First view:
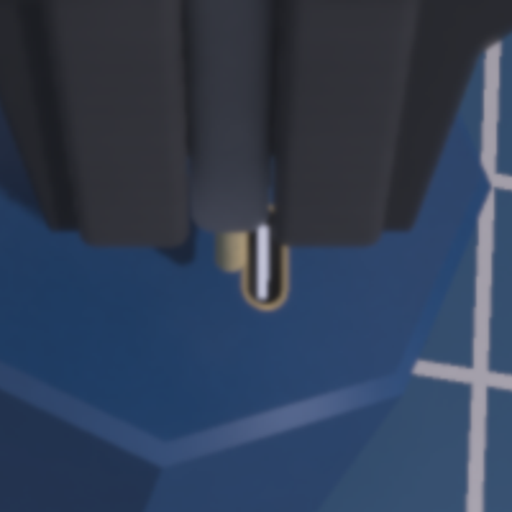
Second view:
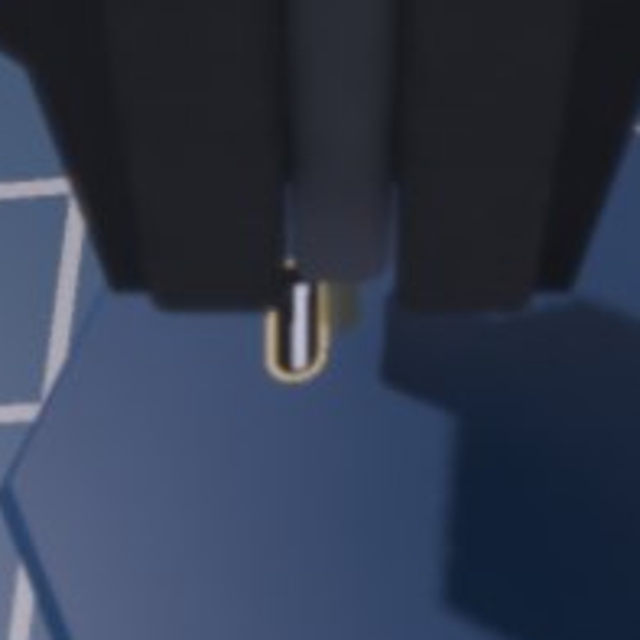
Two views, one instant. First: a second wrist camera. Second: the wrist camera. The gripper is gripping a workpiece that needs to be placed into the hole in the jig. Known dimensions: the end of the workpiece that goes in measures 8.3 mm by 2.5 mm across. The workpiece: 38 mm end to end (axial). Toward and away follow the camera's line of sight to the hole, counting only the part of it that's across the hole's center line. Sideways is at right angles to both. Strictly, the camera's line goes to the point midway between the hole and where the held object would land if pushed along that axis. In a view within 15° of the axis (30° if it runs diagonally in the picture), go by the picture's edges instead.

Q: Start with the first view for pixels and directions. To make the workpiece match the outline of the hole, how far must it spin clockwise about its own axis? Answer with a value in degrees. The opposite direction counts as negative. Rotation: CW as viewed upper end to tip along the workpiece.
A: 0.2

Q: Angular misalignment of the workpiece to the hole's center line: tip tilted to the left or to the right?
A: Right

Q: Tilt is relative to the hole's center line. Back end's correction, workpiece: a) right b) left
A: a
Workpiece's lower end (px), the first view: [230, 228]
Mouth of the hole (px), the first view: [264, 256]
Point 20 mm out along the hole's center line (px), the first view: [326, 114]
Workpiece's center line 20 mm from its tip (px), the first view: [230, 54]
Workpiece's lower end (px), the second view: [341, 279]
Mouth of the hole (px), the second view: [297, 318]
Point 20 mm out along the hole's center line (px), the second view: [220, 96]
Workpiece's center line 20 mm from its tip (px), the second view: [341, 56]
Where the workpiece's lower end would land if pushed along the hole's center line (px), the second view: [351, 313]
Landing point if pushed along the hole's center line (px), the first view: [222, 250]
